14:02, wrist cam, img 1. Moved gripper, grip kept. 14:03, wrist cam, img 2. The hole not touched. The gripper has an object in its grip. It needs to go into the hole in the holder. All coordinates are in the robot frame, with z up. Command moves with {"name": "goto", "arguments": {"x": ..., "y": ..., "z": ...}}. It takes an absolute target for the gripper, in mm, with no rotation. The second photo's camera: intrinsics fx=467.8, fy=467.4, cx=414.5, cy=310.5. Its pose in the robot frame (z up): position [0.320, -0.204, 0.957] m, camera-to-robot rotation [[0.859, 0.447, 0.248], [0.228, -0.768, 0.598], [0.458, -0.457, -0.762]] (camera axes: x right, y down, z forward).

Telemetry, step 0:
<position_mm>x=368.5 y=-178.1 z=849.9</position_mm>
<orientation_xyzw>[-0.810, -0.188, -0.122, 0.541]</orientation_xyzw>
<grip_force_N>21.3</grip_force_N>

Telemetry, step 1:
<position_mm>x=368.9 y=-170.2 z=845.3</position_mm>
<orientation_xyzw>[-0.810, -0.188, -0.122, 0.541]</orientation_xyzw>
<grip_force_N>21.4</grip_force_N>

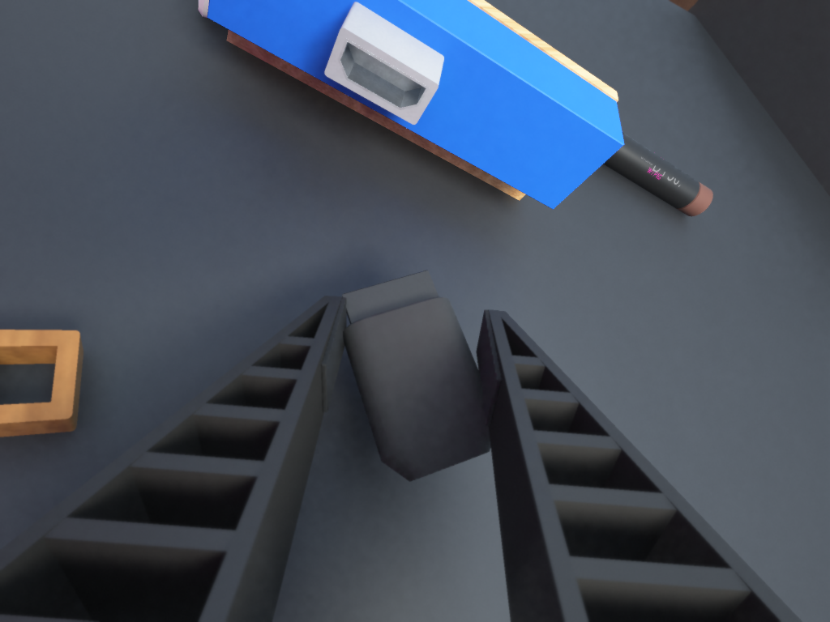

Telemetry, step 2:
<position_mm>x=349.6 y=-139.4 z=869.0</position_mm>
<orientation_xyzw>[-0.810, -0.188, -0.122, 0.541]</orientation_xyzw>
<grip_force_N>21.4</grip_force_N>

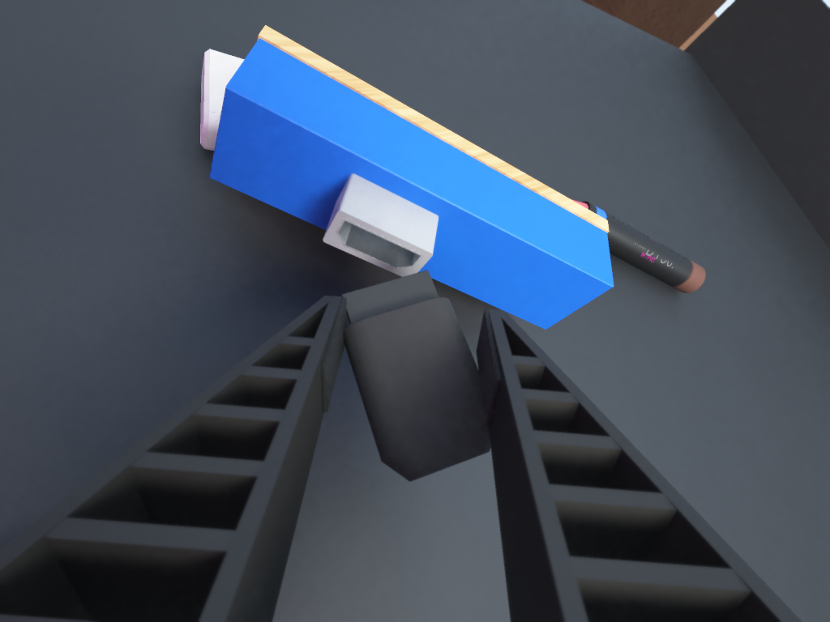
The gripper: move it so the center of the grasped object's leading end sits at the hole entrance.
{"name": "goto", "arguments": {"x": 344.4, "y": -125.7, "z": 865.9}}
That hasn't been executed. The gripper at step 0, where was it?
x=368.5 y=-178.1 z=849.9
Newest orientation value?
[-0.810, -0.188, -0.122, 0.541]
